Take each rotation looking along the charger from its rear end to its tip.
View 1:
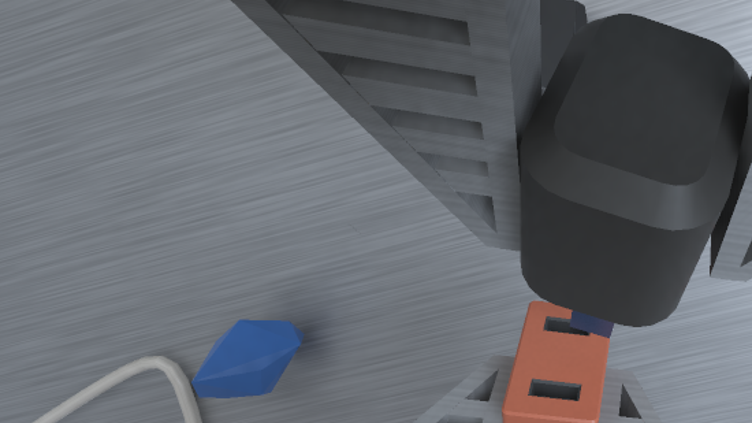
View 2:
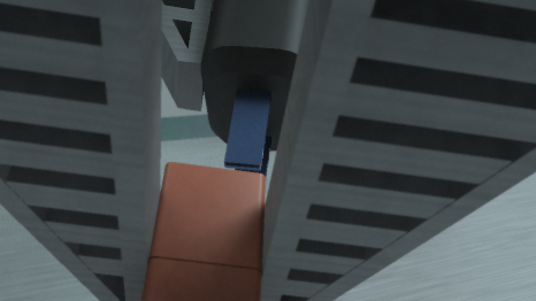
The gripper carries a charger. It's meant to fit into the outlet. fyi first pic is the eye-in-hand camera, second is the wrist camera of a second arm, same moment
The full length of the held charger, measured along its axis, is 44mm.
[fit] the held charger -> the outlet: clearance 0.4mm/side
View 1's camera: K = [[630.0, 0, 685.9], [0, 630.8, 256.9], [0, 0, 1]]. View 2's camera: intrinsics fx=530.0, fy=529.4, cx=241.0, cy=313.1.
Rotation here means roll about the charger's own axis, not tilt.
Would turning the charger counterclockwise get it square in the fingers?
Yes

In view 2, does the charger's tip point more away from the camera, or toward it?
Toward

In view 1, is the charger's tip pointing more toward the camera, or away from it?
Away
